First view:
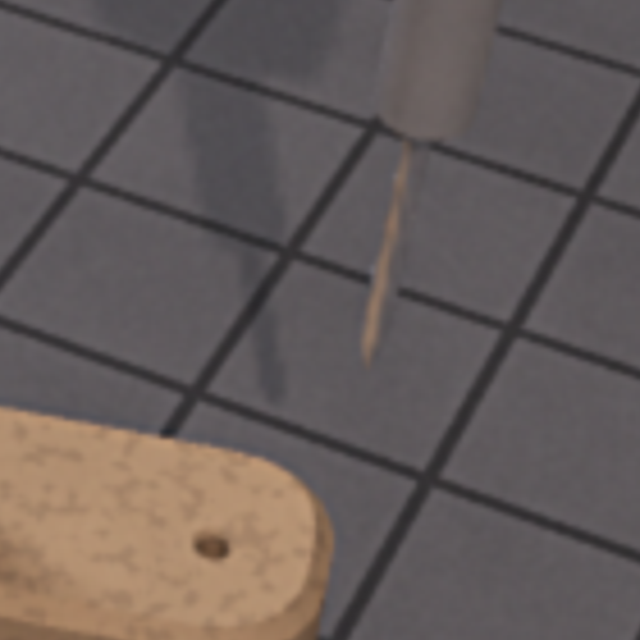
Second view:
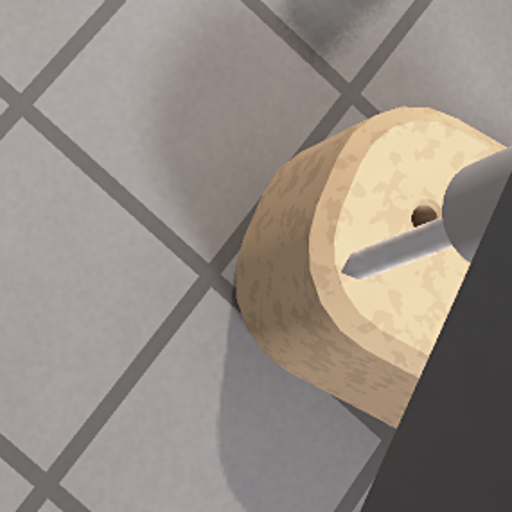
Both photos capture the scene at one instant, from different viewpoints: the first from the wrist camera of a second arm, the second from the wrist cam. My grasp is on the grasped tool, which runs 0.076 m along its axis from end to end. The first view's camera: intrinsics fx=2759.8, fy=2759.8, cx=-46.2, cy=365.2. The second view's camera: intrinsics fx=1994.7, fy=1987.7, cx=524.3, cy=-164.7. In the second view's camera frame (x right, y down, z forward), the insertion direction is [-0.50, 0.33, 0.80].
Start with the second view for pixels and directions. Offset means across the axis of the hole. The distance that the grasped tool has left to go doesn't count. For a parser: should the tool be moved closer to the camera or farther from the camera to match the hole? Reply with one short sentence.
It should be moved farther from the camera.
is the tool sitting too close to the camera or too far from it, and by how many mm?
too close to the camera, 15.9 mm
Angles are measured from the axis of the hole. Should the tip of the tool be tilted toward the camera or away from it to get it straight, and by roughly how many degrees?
Toward the camera, 2.0°
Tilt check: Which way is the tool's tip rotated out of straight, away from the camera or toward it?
The tip is rotated 2.0° away from the camera.
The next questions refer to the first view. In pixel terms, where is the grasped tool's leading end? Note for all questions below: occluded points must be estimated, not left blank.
[366, 368]
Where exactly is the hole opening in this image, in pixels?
[213, 543]
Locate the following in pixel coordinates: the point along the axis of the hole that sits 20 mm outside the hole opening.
[237, 373]
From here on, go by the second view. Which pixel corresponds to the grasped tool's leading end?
[343, 271]
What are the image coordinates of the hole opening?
[427, 218]
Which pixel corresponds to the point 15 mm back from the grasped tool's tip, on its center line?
[418, 242]
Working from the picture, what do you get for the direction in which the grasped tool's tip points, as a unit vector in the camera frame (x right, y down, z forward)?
[-0.47, 0.33, 0.82]
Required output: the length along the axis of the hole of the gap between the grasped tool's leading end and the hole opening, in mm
11.7
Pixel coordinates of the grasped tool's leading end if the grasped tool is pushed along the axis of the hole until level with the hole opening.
[287, 291]
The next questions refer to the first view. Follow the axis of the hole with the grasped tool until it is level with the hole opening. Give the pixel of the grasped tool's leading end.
[349, 465]
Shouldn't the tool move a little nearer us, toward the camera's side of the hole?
Yes
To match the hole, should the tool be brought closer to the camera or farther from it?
Closer
